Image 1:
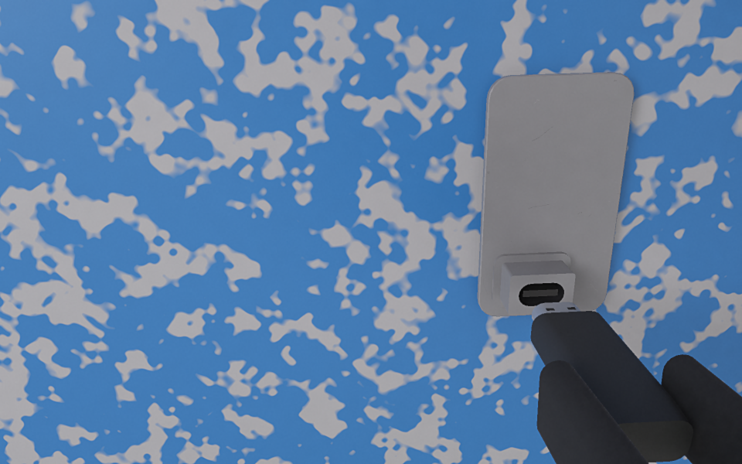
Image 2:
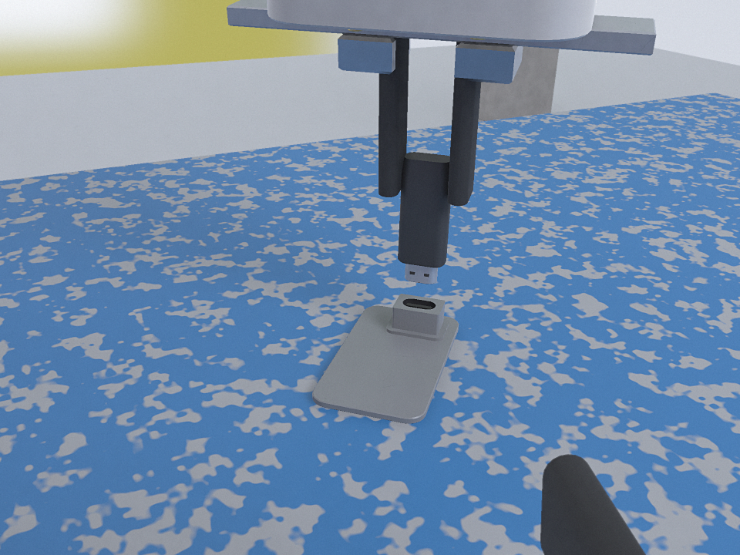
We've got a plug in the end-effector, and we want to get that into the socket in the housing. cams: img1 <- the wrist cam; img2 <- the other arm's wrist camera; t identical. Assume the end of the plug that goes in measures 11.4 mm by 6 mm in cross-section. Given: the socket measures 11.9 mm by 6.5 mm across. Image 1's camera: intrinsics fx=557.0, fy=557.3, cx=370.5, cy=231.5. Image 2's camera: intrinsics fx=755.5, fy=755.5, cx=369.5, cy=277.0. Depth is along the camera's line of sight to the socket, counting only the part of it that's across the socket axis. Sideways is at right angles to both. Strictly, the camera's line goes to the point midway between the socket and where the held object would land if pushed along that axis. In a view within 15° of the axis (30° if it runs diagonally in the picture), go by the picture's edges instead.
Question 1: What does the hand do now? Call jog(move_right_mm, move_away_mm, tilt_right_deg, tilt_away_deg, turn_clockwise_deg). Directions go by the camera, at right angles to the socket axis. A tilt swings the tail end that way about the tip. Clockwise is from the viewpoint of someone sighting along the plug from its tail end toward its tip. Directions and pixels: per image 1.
jog(0.0, 0.0, 0, 0, 0)
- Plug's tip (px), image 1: [554, 312]
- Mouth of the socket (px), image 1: [541, 294]
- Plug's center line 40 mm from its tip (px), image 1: [634, 425]
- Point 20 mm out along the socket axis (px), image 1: [570, 335]
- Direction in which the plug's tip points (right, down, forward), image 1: [-0.04, -0.36, 0.93]
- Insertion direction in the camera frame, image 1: [-0.05, -0.35, 0.93]
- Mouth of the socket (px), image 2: [419, 303]
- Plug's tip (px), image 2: [420, 279]
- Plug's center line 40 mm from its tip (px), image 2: [427, 169]
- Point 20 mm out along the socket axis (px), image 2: [422, 252]
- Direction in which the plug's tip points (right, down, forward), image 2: [-0.03, 0.90, 0.44]
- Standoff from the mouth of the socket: 9.7 mm
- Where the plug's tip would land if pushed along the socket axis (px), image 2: [419, 304]
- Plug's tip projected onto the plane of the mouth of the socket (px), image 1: [541, 294]
